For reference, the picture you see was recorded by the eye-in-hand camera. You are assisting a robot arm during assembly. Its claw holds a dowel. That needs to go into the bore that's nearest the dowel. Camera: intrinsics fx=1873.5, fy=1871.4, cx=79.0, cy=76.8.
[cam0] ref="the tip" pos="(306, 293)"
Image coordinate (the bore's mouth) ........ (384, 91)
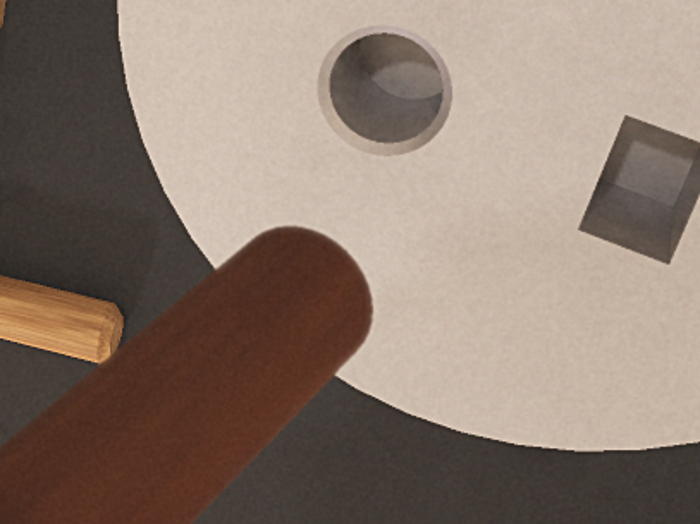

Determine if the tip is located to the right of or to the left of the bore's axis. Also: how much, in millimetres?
right, 3.9 mm
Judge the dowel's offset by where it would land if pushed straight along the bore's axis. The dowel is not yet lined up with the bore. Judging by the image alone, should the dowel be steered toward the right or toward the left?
Toward the left
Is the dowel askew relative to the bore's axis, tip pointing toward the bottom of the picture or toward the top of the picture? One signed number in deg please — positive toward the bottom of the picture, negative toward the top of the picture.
-4
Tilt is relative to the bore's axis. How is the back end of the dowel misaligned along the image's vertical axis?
Tilted down
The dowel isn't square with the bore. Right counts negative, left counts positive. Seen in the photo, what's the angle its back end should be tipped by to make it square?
-13°
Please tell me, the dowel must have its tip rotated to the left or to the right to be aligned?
To the left.
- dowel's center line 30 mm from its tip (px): (88, 495)
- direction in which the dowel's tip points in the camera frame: [0.51, -0.29, 0.81]
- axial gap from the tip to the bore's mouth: 56.3 mm
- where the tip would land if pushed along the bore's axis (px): (423, 90)
